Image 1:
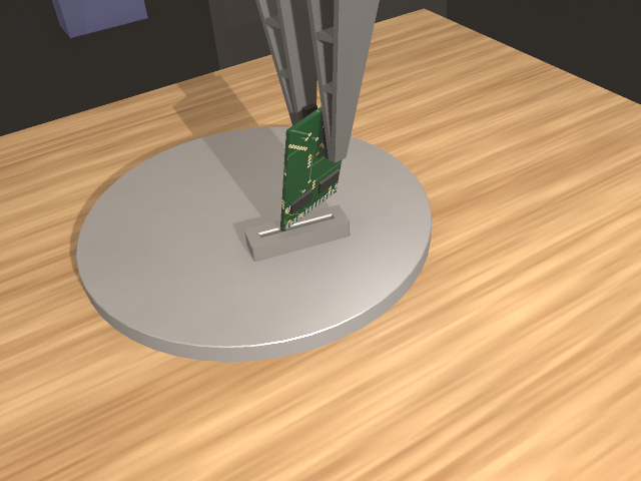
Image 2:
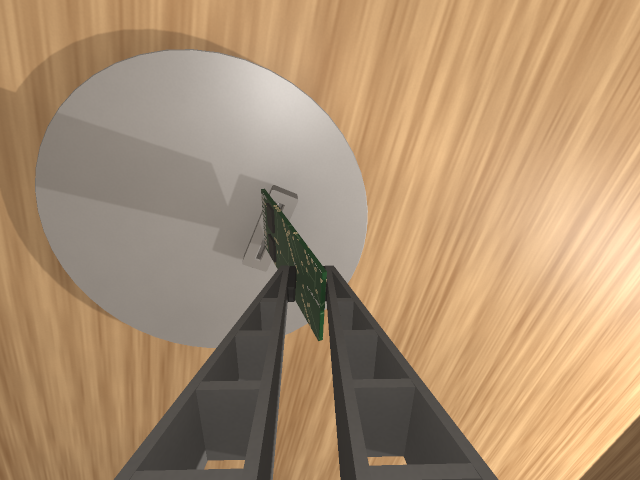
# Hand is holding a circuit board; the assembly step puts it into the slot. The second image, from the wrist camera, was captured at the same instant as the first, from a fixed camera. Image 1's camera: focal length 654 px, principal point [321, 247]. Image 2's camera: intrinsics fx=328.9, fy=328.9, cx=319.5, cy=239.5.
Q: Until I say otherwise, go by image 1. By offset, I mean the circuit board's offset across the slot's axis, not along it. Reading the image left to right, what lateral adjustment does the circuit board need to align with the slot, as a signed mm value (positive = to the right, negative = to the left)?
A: -5 mm
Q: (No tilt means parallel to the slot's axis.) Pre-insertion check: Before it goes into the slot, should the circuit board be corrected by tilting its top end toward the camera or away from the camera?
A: Its top end should be tilted 20° away from the camera.
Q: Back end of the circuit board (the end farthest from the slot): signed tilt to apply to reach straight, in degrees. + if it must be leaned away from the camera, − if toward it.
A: 20°
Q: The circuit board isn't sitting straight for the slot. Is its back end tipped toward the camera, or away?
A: Toward
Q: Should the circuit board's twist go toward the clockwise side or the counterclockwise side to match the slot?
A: clockwise
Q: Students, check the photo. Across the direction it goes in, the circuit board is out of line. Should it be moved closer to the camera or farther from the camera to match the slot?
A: Closer
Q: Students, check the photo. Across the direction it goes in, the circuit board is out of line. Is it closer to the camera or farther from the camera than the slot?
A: Farther
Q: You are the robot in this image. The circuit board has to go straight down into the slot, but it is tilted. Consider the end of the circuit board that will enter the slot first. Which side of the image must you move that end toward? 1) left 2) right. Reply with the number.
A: 2
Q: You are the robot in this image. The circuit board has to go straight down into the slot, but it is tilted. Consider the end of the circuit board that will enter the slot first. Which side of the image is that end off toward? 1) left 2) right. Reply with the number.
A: 1
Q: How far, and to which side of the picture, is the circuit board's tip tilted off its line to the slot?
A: 7° to the left
